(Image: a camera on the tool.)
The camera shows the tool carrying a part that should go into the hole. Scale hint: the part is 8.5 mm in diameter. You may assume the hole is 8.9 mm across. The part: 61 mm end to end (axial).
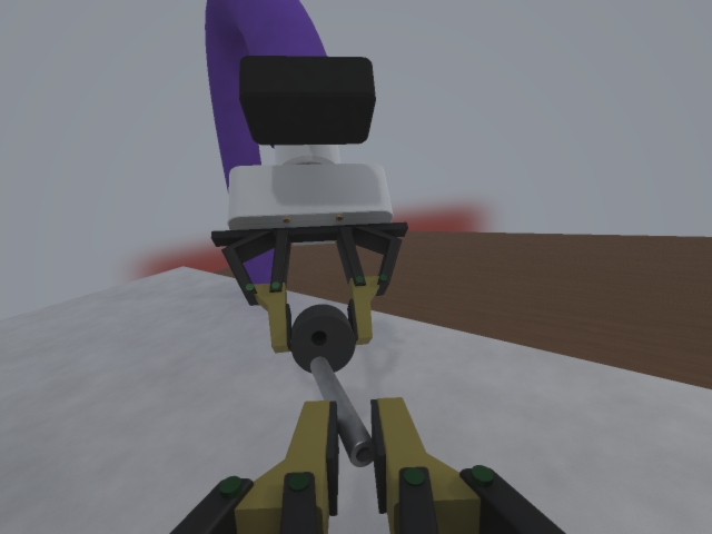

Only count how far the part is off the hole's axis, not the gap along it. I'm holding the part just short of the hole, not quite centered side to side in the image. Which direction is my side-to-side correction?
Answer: Rightward.
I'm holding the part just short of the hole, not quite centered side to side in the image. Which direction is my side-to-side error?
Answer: Leftward.
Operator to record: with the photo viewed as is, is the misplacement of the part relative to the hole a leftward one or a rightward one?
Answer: Leftward
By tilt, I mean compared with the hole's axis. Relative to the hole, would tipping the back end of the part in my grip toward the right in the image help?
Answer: No
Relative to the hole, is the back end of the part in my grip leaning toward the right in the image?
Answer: Yes
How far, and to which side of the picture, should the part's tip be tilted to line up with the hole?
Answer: 9° to the right
